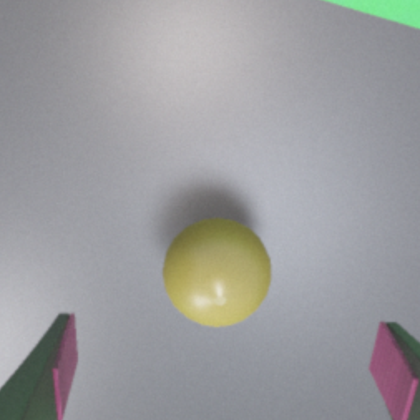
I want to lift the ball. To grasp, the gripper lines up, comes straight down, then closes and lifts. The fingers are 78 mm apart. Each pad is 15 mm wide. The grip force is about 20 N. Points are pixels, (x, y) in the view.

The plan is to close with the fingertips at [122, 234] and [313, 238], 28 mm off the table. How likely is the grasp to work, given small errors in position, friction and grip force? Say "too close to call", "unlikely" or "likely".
too close to call
